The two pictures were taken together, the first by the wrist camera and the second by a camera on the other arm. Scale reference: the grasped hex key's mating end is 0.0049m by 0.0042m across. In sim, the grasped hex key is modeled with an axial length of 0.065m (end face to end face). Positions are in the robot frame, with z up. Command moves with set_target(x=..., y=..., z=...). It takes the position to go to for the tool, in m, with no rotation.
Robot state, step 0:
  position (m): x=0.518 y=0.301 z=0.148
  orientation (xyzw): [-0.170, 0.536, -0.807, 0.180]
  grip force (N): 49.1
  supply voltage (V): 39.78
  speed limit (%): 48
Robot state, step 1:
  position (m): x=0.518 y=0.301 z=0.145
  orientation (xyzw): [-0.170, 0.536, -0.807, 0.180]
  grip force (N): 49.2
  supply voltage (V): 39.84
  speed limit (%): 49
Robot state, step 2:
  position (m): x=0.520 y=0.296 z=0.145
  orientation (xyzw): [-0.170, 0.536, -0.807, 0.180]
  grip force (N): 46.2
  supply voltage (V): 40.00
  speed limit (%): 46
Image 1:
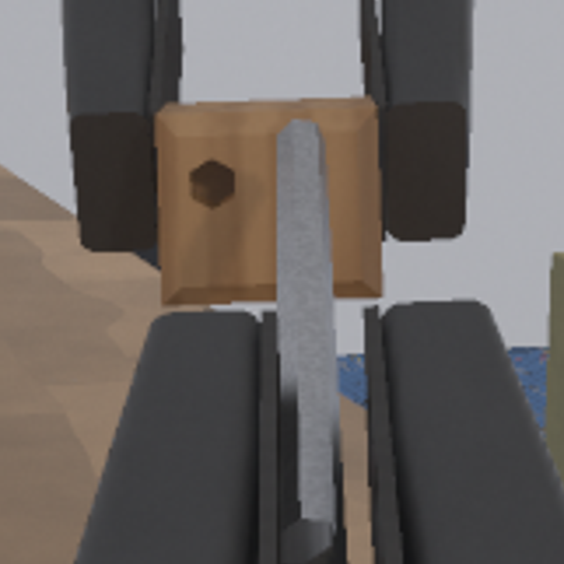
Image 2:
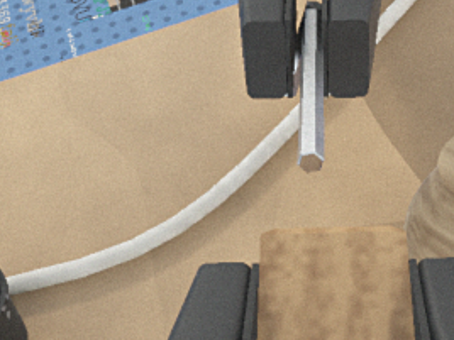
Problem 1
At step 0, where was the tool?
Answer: x=0.518 y=0.301 z=0.148
